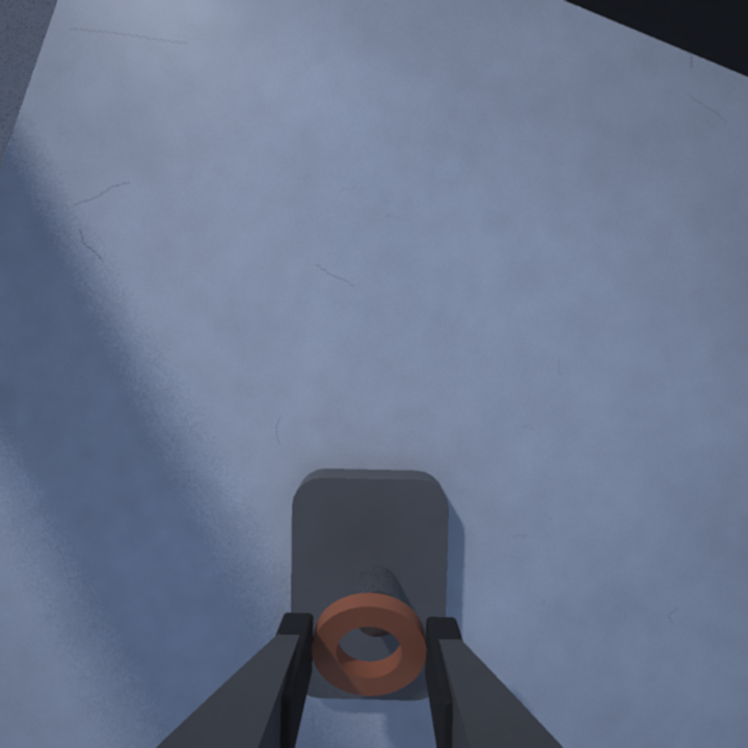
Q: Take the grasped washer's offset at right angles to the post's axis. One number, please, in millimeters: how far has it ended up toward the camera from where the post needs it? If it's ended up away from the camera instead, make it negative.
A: +0.7 mm
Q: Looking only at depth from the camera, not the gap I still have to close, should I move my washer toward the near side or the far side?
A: Toward the far side.
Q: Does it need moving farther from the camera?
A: Yes.
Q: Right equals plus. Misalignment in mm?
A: -2.3 mm
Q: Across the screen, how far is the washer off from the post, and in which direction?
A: 2.3 mm to the left
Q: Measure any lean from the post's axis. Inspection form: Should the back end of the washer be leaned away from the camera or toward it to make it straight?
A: The back end should be leaned 13° toward the camera.
